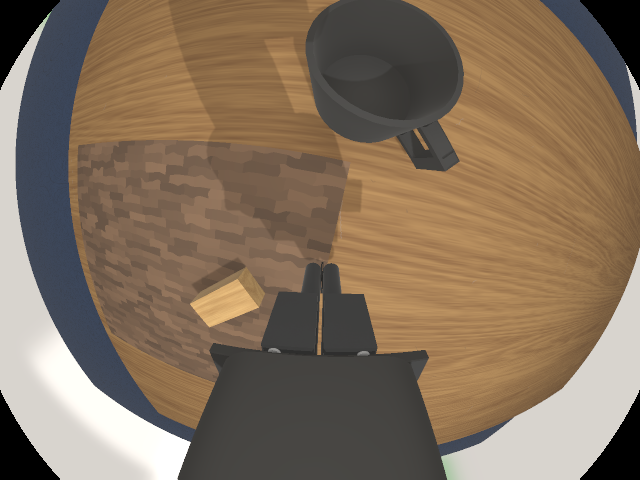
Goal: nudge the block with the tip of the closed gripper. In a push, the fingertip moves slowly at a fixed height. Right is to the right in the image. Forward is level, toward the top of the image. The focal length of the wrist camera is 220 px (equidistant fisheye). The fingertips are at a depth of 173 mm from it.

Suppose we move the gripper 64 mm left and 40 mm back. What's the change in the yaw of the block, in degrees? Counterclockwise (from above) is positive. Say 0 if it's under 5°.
-14
